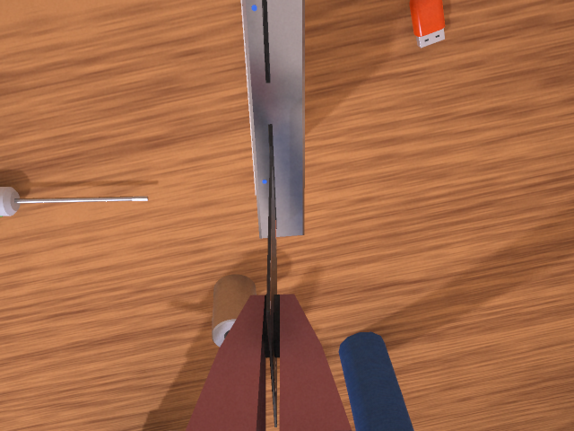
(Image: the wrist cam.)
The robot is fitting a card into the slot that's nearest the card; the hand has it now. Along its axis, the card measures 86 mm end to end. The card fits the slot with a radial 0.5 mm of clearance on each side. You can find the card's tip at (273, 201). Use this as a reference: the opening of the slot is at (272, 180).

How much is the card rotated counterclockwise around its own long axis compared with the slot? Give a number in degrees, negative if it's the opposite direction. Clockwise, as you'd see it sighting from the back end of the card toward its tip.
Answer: 0
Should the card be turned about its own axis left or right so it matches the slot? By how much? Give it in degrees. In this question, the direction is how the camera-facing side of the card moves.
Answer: 0°
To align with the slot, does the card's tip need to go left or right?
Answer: Right
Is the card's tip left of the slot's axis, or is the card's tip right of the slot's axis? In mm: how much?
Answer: Left, 1 mm
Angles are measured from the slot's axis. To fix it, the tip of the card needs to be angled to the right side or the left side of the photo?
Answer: It needs to be angled to the left side.
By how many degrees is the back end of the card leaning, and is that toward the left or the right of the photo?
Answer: 5°, toward the left.
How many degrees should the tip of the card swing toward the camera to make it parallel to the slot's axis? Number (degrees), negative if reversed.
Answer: -1
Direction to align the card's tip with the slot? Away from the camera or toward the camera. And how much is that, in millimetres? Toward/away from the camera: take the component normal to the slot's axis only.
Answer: Toward, 3 mm
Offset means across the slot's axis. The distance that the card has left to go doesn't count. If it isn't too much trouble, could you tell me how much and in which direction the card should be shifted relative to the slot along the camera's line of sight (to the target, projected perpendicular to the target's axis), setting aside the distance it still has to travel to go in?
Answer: 3 mm toward the camera
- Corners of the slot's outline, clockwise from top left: (267, 125), (272, 125), (276, 228), (273, 228)
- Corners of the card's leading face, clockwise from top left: (270, 149), (272, 149), (276, 246), (274, 246)
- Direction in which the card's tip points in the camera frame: [-0.02, -0.59, 0.81]
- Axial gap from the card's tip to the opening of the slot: 13 mm
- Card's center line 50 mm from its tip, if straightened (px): (284, 281)
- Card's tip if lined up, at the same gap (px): (274, 195)
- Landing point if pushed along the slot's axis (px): (271, 186)
